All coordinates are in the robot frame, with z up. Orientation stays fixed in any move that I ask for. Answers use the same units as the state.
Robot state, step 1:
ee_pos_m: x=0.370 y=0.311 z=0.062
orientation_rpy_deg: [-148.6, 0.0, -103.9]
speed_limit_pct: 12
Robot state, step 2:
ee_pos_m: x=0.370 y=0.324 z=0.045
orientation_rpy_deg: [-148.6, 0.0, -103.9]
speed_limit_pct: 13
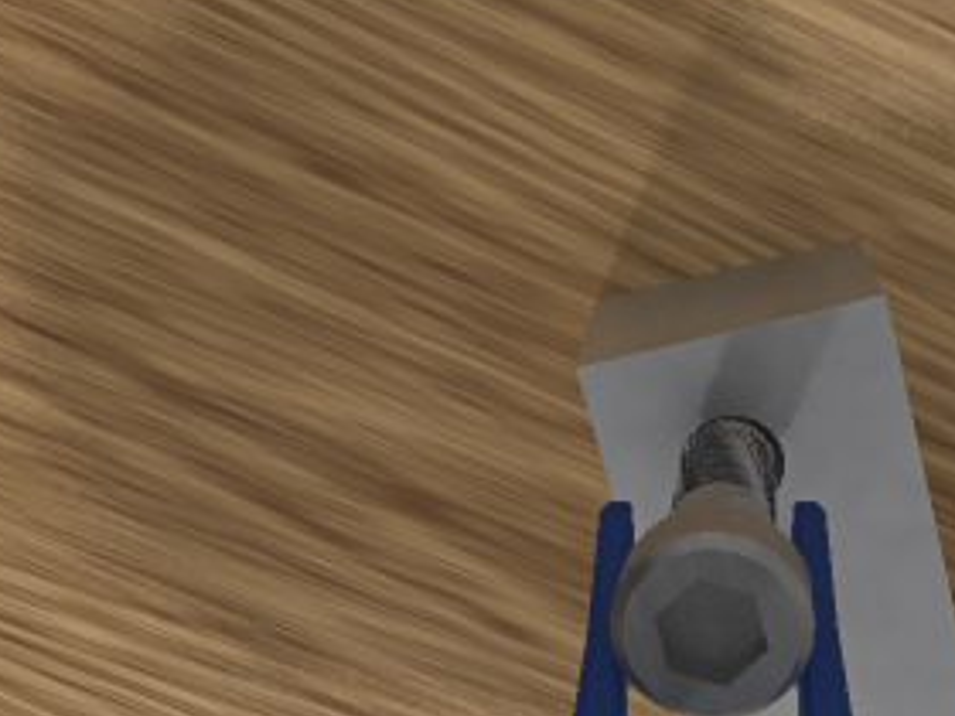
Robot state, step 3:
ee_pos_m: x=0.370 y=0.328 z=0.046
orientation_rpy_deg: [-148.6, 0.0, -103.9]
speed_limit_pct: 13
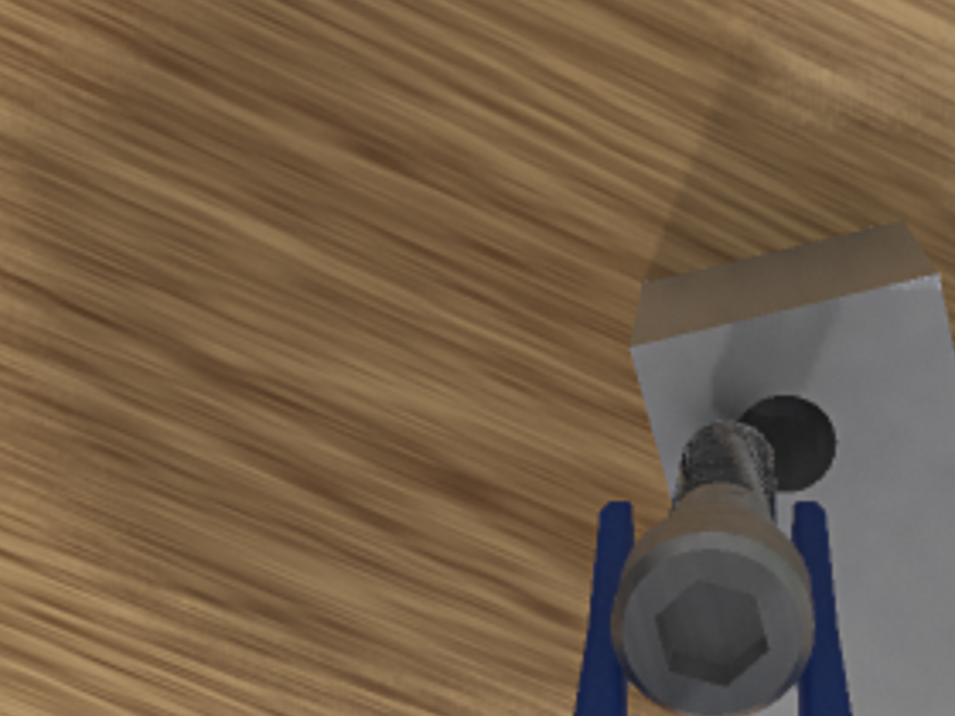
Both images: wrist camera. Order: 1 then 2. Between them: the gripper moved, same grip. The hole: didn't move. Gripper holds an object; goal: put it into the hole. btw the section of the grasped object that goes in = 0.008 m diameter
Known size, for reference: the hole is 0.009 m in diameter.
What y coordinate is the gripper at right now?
0.328 m
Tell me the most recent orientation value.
[-148.6, 0.0, -103.9]
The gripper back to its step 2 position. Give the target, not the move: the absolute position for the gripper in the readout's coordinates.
x=0.370 y=0.324 z=0.045
